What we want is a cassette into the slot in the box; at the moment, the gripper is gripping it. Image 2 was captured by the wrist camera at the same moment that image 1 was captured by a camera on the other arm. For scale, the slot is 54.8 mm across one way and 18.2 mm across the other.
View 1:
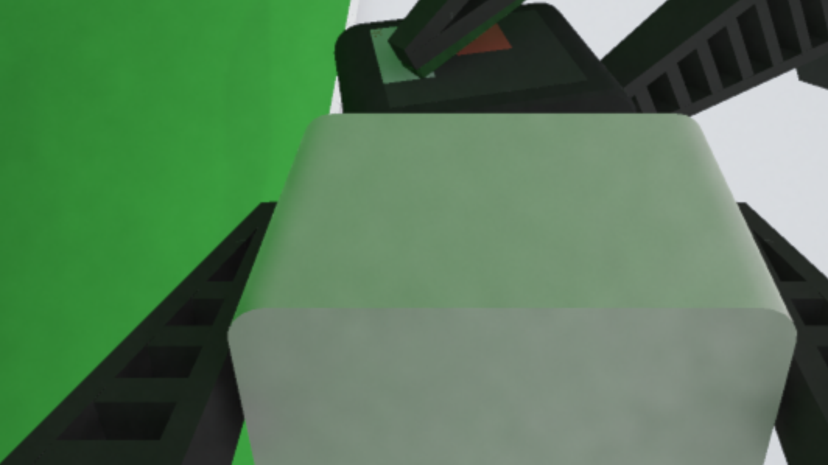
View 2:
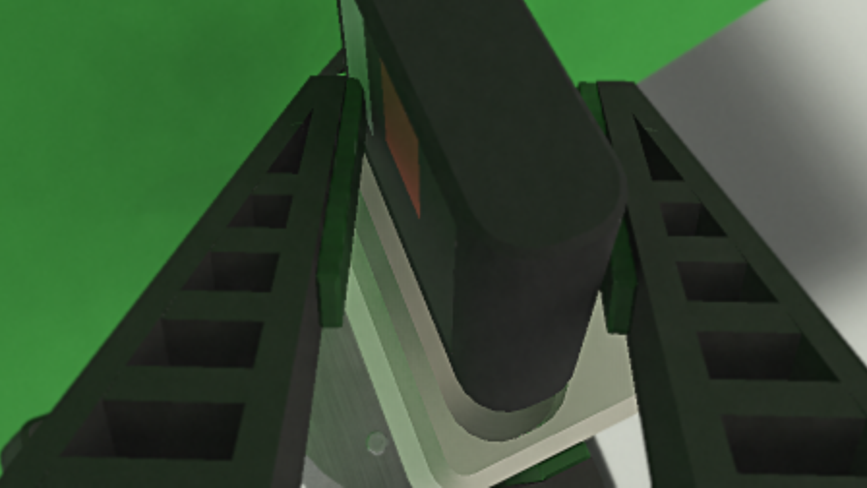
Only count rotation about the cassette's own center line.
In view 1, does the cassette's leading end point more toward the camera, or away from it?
Toward

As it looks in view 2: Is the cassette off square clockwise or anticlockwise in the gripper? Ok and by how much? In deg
Anticlockwise, 23°
